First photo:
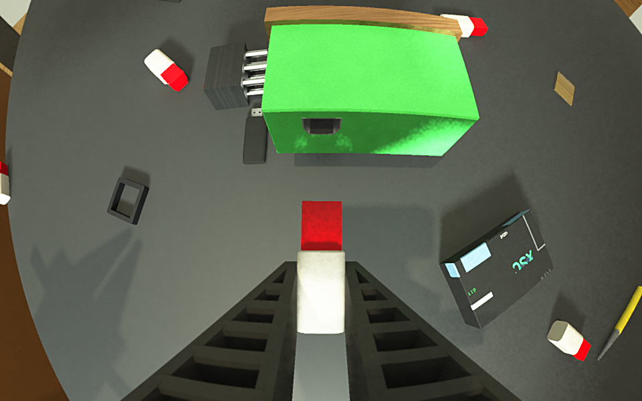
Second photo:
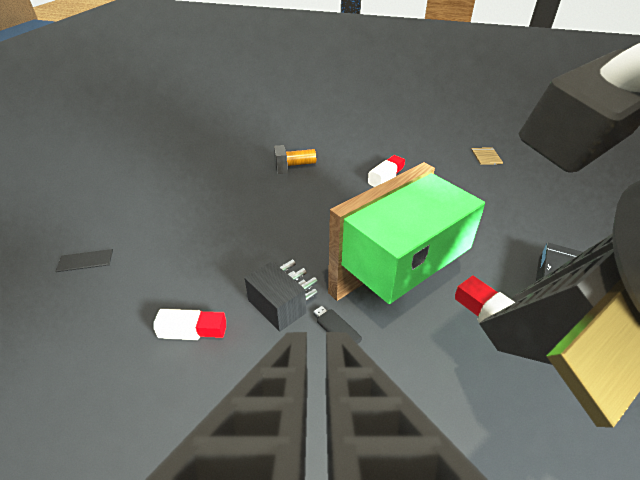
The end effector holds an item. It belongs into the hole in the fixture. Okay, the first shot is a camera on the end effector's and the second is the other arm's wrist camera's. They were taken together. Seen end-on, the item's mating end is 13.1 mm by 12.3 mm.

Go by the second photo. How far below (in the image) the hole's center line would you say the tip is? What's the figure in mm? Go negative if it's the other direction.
0.0
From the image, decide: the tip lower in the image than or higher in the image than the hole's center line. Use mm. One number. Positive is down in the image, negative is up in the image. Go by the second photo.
0.0
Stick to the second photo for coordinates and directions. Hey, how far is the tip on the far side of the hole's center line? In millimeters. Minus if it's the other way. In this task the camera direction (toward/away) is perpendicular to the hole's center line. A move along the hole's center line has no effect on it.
0.0
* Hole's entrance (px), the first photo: (321, 126)
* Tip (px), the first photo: (321, 204)
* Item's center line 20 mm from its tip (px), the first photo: (321, 262)
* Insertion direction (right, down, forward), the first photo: [0.00, -0.97, 0.23]
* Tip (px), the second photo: (462, 288)
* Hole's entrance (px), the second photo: (419, 257)
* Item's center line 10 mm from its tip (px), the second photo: (477, 299)
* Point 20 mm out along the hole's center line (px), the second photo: (447, 277)
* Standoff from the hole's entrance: 30.6 mm
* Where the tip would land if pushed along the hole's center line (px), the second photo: (419, 257)
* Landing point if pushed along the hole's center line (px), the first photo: (321, 126)
